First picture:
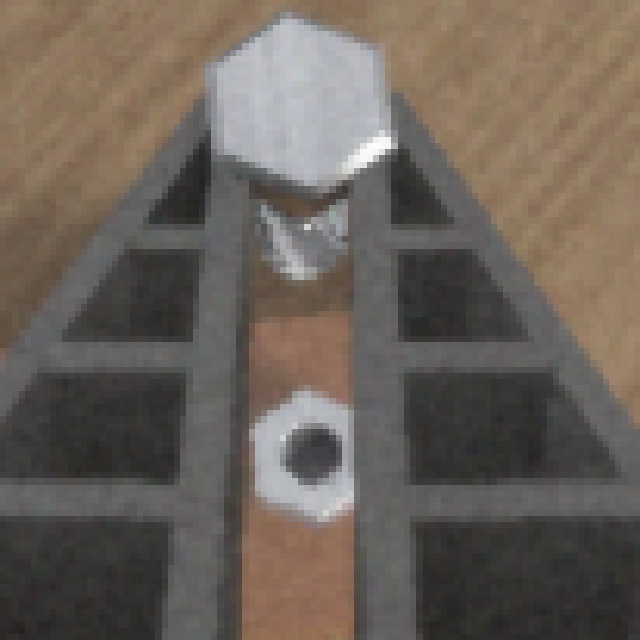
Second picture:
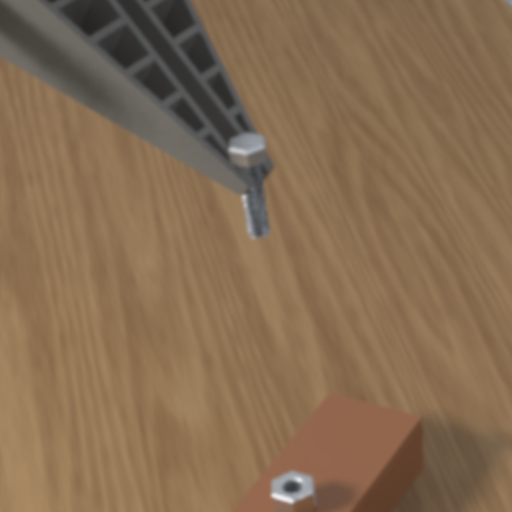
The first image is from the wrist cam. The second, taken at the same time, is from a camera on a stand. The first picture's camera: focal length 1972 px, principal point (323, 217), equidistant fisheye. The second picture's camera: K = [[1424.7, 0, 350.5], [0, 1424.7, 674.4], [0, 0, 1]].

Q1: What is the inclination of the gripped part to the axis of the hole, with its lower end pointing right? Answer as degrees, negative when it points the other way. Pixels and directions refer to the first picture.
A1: 0
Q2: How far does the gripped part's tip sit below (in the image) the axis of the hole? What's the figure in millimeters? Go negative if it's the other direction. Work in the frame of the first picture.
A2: 0.0
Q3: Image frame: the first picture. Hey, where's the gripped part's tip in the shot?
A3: (303, 234)
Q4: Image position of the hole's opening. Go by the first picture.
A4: (311, 453)
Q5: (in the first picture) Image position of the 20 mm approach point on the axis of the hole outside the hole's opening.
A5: (310, 421)
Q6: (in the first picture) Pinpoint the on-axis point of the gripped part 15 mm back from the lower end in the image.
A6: (300, 164)
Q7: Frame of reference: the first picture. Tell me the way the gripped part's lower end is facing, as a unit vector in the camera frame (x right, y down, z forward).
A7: [0.00, 0.27, 0.96]
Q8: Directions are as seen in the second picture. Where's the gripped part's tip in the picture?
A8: (258, 233)
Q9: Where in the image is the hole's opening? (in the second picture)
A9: (292, 485)
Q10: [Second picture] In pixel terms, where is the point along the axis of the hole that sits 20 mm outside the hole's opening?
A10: (285, 435)
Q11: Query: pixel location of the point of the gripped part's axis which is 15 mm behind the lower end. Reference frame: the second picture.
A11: (252, 181)
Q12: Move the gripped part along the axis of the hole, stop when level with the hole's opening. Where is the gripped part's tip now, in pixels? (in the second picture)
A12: (292, 485)
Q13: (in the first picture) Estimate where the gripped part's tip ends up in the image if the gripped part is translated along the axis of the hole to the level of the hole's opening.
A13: (311, 452)
